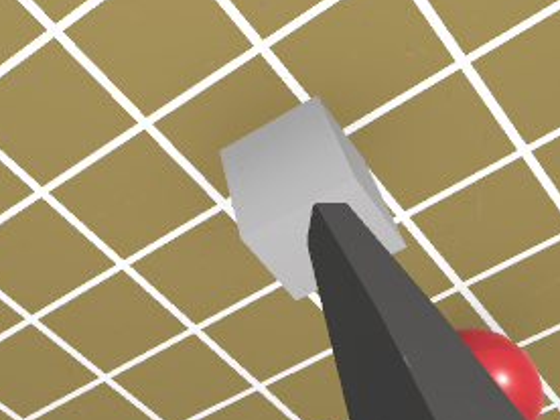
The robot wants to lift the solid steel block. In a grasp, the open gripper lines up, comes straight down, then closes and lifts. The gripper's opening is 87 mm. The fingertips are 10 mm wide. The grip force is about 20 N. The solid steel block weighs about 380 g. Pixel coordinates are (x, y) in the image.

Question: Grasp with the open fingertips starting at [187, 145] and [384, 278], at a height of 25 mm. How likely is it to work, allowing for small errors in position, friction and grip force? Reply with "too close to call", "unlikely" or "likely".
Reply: likely
